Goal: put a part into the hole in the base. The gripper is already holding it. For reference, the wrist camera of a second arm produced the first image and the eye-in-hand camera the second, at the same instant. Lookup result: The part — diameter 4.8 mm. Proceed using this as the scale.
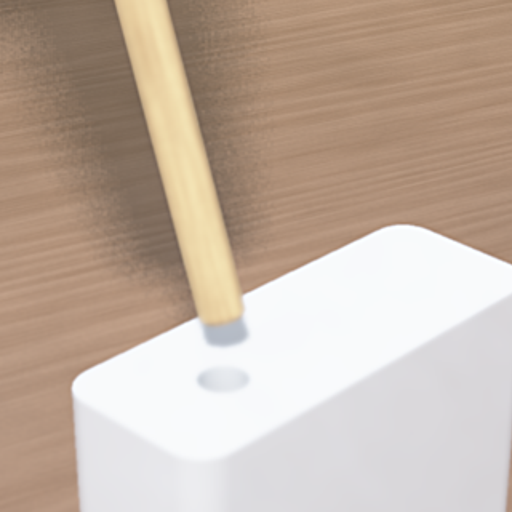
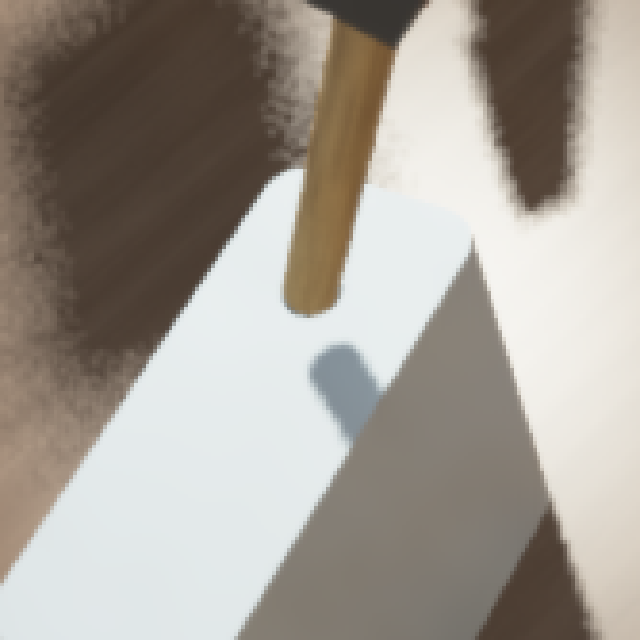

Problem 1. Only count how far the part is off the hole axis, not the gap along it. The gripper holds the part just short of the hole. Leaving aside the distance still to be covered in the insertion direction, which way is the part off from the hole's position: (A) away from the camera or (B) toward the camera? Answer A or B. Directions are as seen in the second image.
B
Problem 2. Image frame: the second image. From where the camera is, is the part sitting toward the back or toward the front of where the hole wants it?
front
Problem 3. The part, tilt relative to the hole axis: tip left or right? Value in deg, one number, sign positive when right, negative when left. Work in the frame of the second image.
-13
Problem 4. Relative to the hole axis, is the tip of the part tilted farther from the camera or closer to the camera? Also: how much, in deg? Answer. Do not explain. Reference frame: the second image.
farther, 17°
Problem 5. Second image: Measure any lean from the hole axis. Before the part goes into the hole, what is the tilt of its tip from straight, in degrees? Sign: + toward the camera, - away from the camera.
-17°
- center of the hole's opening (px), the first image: [223, 379]
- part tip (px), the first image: [224, 320]
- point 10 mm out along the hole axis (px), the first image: [222, 292]
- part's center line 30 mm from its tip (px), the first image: [148, 30]
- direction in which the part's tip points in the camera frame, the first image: [0.22, 0.95, 0.23]
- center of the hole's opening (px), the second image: [311, 291]
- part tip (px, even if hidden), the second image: [309, 292]
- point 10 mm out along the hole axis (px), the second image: [285, 222]
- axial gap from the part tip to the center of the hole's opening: 5 mm
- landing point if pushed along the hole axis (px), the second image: [321, 324]
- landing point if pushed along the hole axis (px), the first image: [224, 360]
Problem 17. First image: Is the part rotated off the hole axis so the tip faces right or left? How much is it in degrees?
right, 13°
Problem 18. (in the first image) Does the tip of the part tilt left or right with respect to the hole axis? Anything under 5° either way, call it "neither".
right
